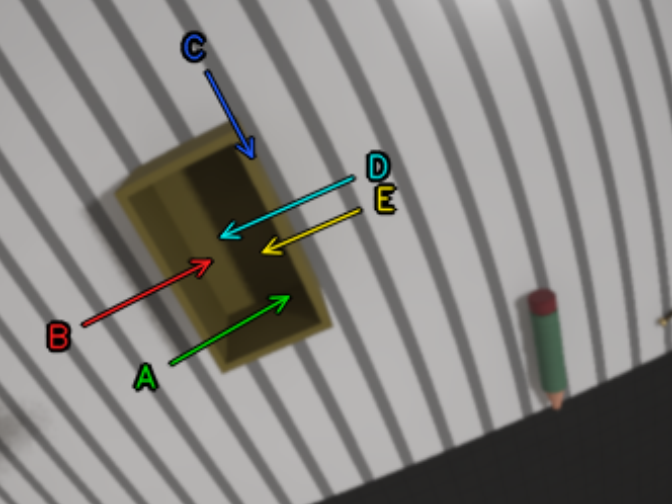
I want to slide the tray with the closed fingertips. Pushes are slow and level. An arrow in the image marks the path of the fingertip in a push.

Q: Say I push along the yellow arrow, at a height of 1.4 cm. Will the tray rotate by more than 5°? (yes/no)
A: yes
